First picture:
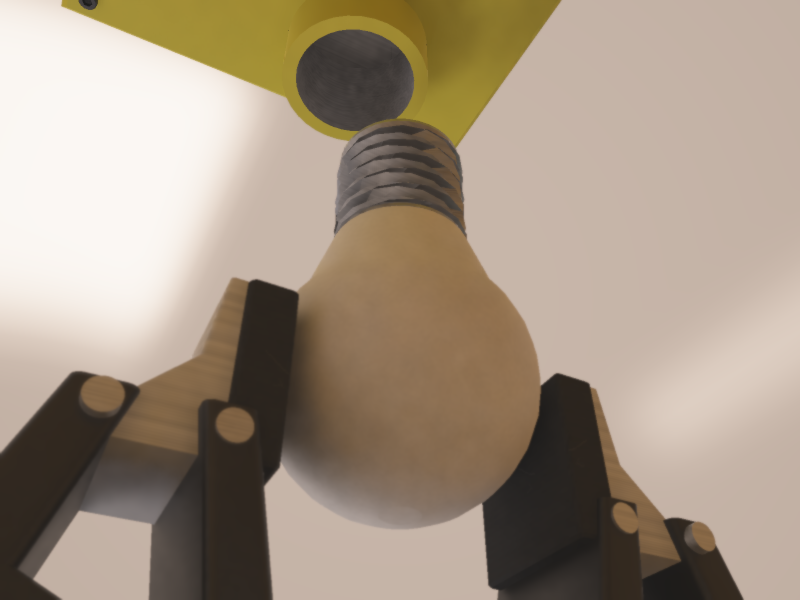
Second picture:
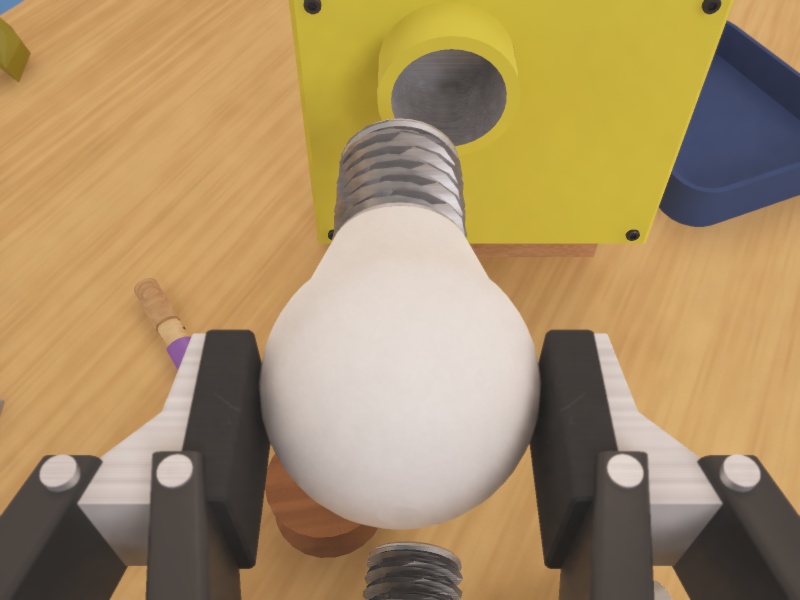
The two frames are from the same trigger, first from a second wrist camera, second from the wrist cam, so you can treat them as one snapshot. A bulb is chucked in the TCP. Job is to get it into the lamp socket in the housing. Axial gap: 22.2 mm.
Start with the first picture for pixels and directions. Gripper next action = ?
Shift the bulb 10.2 mm left and 4.3 mm closer to the camera. Then slide it straight in.
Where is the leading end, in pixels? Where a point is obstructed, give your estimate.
(400,165)
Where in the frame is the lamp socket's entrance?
(355,83)
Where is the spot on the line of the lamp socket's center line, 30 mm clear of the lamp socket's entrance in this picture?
(349,172)
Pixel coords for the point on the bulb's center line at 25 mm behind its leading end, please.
(400,252)
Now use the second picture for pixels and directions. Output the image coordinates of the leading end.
(400,165)
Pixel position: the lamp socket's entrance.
(448,100)
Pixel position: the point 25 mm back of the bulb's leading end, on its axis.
(400,252)
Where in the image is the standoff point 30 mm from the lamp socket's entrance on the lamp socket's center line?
(454,190)
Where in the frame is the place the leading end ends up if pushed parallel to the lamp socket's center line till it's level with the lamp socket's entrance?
(400,101)
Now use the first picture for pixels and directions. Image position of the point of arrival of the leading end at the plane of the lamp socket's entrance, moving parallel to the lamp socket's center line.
(400,101)
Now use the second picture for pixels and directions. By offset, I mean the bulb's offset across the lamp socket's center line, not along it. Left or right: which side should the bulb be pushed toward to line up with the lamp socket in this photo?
right
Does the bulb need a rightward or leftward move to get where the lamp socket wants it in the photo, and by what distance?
Rightward, 11.1 mm
